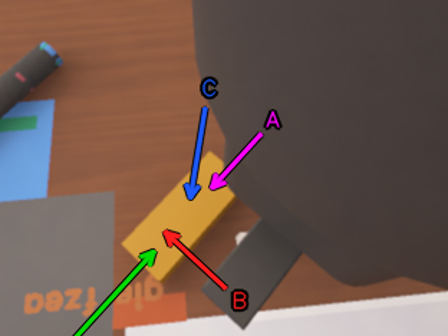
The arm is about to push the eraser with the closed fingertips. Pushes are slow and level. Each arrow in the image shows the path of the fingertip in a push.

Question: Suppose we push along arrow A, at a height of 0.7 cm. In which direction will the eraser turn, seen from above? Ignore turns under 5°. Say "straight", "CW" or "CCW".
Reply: straight
